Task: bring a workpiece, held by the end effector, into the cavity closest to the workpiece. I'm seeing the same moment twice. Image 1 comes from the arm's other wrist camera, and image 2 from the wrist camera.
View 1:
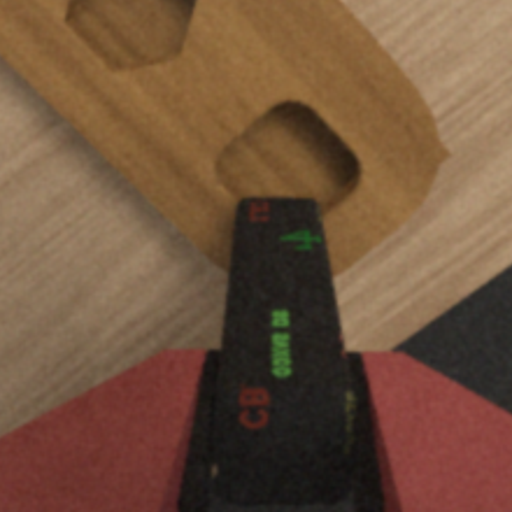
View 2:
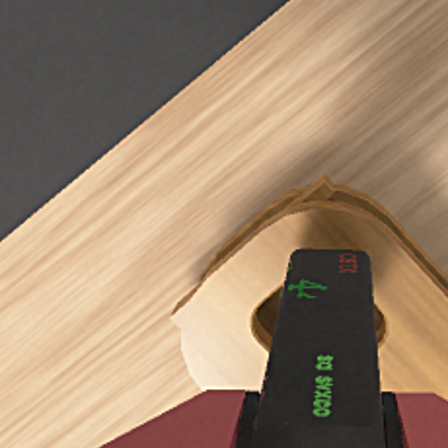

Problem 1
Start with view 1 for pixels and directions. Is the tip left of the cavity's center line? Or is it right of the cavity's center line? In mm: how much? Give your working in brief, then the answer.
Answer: Tip at (277, 236), cavity at (288, 172)
Gap along the axis ≈ 5.5 mm
Pushed straight in, it lands at (277, 225)
Its miss has a component of 11.9 px left
Scale that way ≈ 5.42 px/mm
Offset = 11.9 / 5.42 = 2.2 mm
So: 2.2 mm left
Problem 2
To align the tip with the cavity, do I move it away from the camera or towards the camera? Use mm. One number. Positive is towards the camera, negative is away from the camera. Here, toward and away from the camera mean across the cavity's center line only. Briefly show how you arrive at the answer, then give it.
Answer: View 1: tip at (277, 236), cavity at (288, 172)
View 2: tip at (329, 287), cavity at (319, 325)
Let g be the gap along the axis, d the offset away from view 1's camera, and s the offset to the right in view 1
s ≈ -2.2 mm
In view 1 it looks 11.4 mm out along the axis: 0.32 g + 0.95 d + 0.02 s = 11.4
In view 2 it looks -7.2 mm out along the axis: 0.42 g - 0.91 d + 0.06 s = -7.2
Solving: g = 5.4 mm, d = 10.2 mm
So: 10.2
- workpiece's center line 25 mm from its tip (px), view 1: (279, 302)
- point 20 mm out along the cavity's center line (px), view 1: (290, 213)
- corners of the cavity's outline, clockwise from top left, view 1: (203, 168), (293, 89), (373, 176), (284, 250)
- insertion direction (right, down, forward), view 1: [-0.02, -0.26, 0.96]
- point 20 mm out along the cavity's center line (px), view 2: (316, 375)
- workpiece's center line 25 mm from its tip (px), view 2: (325, 348)
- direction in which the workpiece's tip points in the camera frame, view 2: [0.02, -0.24, 0.97]
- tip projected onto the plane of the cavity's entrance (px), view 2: (329, 276)
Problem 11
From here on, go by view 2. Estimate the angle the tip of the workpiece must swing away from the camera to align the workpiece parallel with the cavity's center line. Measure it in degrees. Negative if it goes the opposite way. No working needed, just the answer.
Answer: 1
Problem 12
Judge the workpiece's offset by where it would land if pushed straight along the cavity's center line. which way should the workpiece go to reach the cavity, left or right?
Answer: left
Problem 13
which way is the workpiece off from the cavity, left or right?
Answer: right
